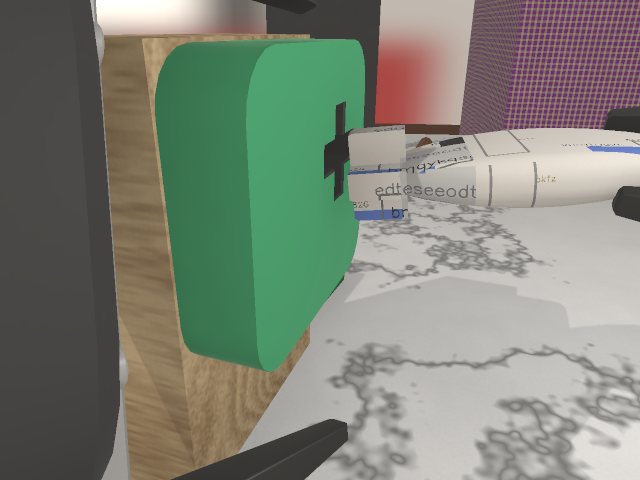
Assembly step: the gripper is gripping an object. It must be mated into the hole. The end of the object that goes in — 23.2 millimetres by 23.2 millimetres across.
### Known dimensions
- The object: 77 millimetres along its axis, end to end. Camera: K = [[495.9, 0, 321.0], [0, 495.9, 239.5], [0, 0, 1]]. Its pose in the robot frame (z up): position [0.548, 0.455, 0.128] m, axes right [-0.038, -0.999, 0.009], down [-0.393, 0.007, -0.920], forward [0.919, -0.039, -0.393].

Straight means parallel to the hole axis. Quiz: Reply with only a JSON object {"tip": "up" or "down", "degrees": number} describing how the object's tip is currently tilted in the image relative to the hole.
{"tip": "down", "degrees": 9.1}
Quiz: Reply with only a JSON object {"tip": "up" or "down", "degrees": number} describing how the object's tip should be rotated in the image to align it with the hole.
{"tip": "up", "degrees": 9.1}
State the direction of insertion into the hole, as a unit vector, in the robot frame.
[0.37, 0.93, 0.00]
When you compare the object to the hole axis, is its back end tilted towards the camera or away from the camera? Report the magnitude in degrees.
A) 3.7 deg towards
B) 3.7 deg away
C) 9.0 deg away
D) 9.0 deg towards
C
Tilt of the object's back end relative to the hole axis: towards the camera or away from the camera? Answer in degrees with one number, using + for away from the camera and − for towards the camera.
9.0
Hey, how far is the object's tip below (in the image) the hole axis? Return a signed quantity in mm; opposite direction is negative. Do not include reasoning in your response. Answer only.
5.8
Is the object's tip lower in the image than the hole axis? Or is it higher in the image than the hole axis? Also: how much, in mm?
lower, 5.8 mm
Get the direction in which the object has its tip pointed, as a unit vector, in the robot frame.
[0.19, 0.98, -0.11]
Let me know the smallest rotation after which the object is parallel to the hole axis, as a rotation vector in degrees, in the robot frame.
[6, -2, -11]
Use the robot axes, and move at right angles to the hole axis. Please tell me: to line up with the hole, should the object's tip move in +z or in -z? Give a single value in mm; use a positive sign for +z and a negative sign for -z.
6.2
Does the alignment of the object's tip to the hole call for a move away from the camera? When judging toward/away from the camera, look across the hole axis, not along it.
no
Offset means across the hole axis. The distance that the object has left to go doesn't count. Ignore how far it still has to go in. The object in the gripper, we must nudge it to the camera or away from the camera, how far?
To the camera, 2.5 mm.
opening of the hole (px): (339, 151)
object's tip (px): (352, 175)
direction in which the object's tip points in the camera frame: [-0.98, 0.04, 0.18]
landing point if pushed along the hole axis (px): (340, 174)
